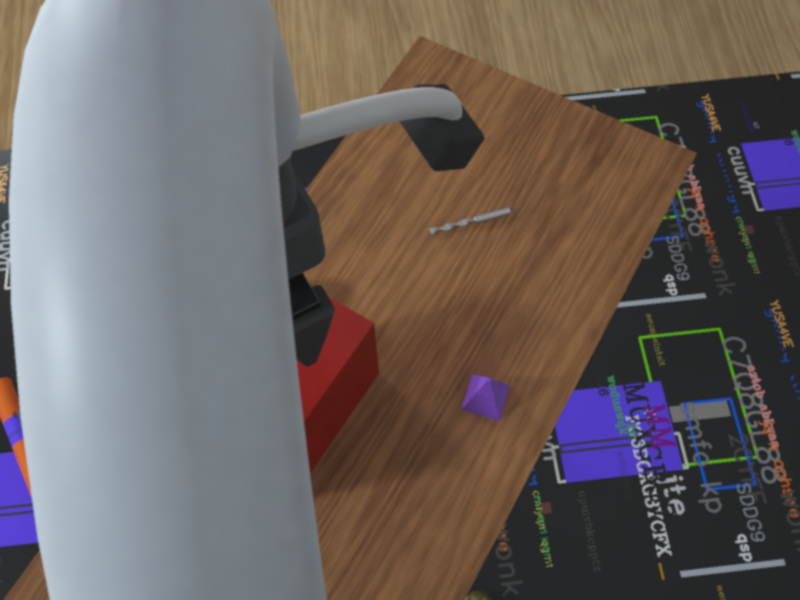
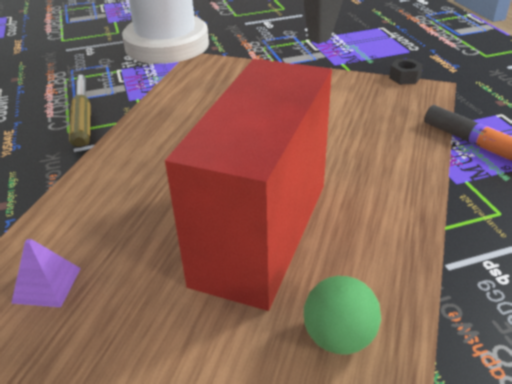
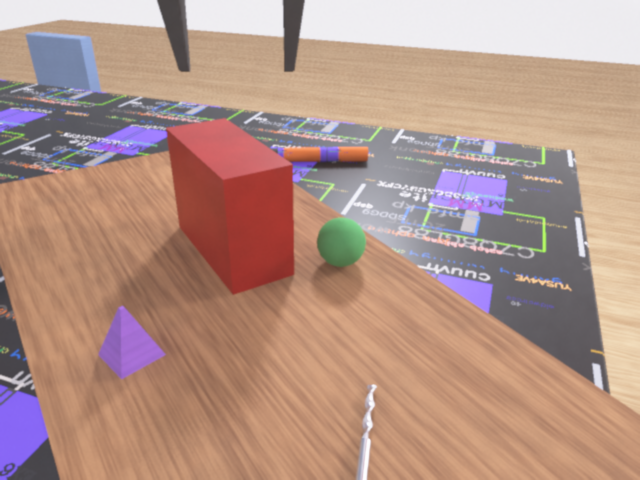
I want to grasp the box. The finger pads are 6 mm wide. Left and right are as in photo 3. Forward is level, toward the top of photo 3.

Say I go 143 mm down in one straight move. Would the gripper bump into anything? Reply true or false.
true
